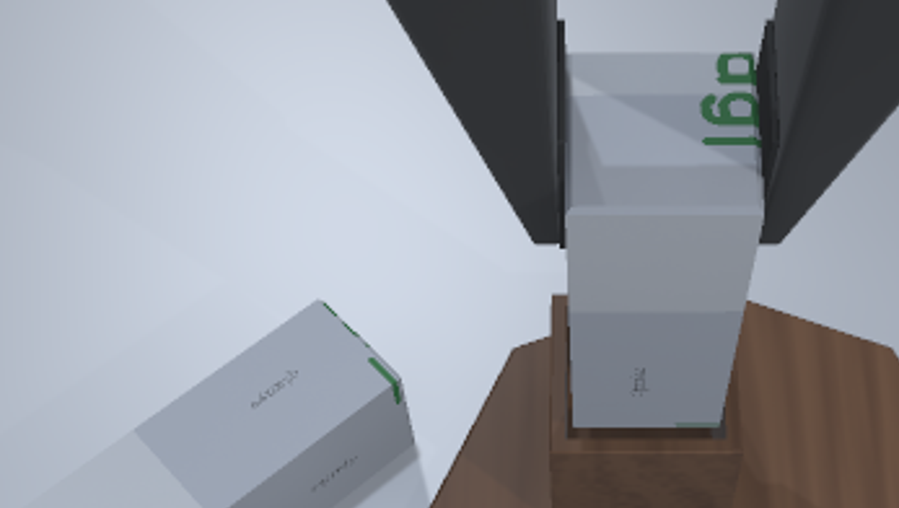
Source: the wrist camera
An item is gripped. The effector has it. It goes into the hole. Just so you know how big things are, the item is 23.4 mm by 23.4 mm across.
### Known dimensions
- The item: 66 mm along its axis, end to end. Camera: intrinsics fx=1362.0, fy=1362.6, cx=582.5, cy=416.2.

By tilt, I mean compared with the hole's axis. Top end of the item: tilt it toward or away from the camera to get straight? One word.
away
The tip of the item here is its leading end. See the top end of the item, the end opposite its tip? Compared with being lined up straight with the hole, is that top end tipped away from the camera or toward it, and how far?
Toward the camera, 6.9 degrees.
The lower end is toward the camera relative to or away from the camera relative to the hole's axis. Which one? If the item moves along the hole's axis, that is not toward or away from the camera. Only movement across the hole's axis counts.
toward
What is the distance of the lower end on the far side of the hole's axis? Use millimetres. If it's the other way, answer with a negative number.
-2.3
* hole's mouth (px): [644, 370]
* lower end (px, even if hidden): [644, 363]
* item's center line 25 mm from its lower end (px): [650, 290]
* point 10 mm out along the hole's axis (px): [646, 337]
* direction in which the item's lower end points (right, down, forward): [0.01, 0.40, 0.92]
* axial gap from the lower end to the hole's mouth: 5.5 mm
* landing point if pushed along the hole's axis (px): [643, 381]
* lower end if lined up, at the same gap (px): [645, 352]
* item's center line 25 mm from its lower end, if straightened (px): [651, 273]
